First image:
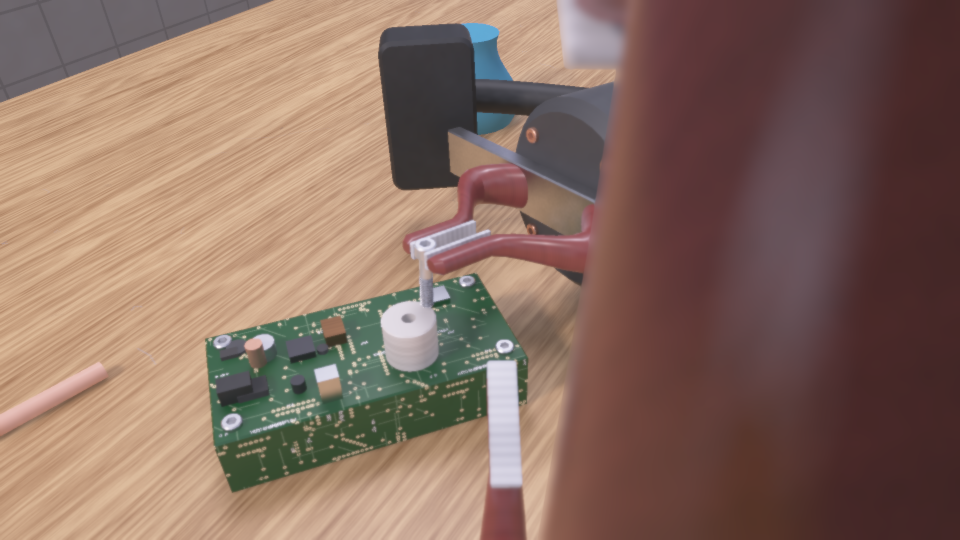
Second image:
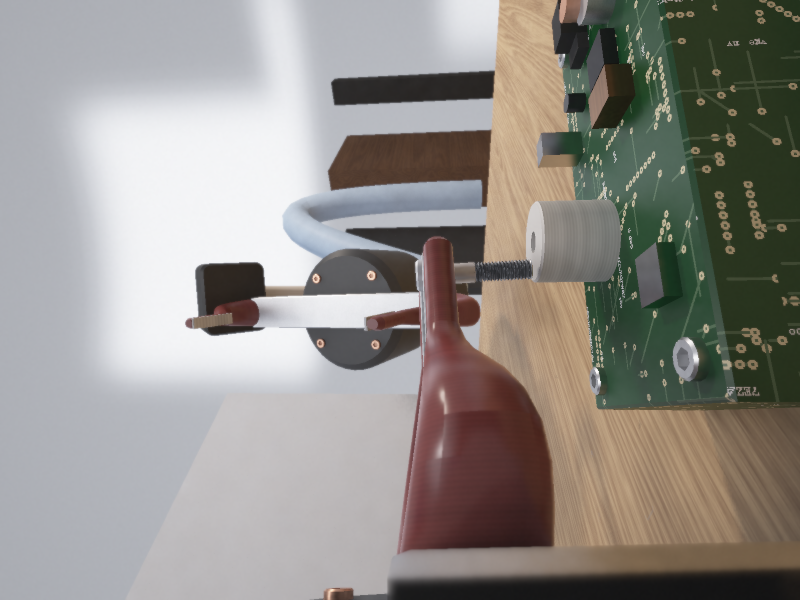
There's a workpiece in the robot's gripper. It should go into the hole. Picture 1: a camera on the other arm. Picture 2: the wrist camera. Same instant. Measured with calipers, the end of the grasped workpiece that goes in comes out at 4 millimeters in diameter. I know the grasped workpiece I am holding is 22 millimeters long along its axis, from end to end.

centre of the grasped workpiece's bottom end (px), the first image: (427, 304)
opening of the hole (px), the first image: (408, 318)
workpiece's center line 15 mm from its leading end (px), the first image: (425, 263)
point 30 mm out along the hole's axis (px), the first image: (399, 233)
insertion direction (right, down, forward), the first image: [0.02, 0.79, 0.61]
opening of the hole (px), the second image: (533, 242)
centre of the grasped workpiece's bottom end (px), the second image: (531, 269)
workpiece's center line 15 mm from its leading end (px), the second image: (452, 273)
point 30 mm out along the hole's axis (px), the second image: (384, 245)
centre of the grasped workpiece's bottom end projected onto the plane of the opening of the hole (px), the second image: (538, 269)
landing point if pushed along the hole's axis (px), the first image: (427, 307)
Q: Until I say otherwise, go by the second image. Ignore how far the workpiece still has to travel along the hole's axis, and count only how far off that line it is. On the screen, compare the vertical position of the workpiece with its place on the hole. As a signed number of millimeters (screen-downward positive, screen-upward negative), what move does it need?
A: -5.2 mm
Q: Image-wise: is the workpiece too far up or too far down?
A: Too far down
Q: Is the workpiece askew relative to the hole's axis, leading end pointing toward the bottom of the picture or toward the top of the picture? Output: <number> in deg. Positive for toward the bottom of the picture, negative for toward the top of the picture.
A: -3
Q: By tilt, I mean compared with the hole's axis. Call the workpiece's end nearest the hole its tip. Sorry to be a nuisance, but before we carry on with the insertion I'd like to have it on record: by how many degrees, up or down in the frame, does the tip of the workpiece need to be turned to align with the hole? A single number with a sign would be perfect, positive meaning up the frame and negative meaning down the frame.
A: -3°
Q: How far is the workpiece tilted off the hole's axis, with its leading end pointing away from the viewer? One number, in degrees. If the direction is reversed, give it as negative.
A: +1
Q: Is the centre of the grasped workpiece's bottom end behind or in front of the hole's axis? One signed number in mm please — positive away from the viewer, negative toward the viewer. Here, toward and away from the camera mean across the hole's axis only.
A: -4.6
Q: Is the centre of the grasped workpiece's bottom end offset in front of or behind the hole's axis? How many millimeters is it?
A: 4.6 mm in front
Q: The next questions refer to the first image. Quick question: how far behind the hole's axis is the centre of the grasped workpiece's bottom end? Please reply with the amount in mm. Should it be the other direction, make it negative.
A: +3.9
